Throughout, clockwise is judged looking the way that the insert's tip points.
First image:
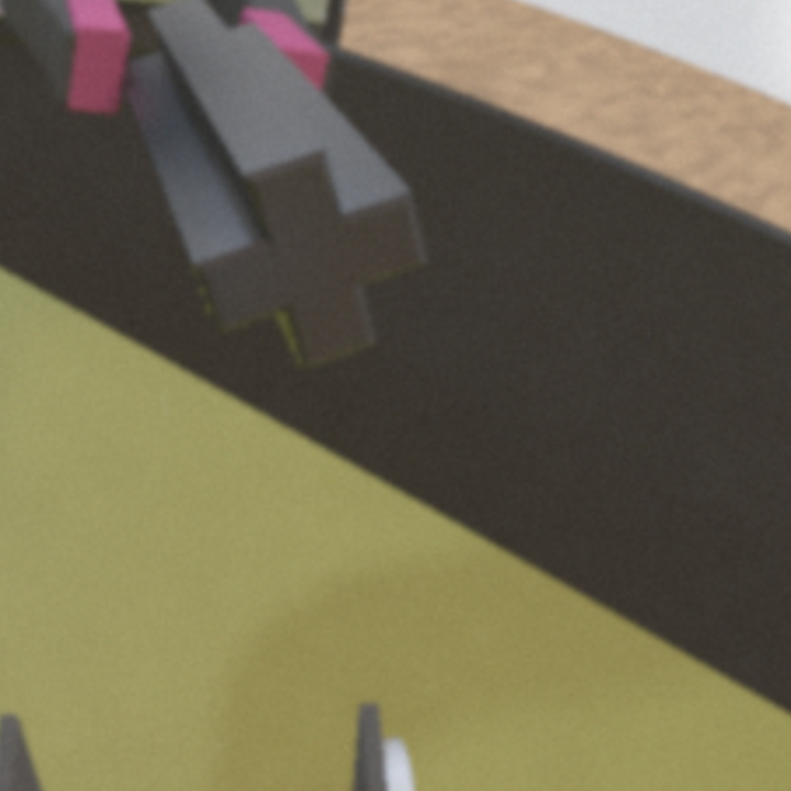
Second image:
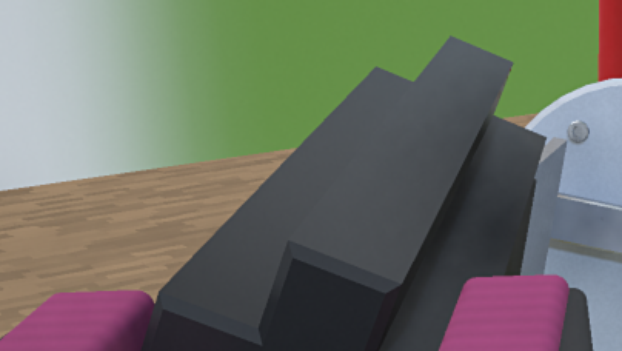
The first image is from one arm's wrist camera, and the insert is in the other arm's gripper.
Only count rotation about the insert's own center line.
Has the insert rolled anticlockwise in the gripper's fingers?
no
